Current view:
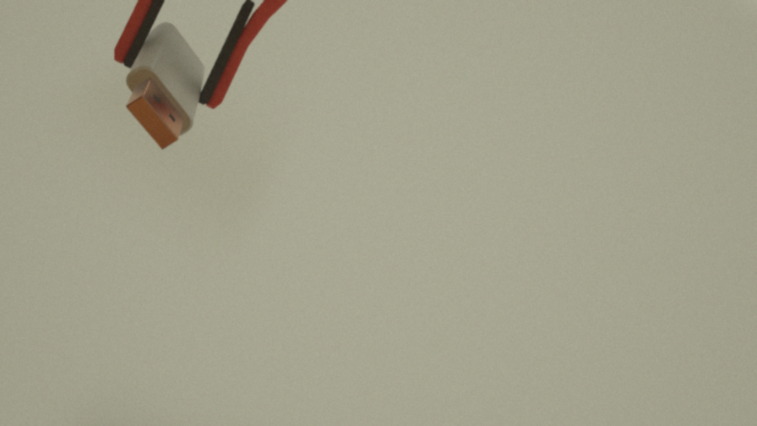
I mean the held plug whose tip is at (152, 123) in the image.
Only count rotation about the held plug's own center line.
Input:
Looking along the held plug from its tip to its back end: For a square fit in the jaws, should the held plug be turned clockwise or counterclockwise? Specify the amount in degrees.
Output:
28.0 degrees counterclockwise
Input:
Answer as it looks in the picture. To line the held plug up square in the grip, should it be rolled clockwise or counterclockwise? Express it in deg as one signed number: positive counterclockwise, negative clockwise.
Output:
28.0
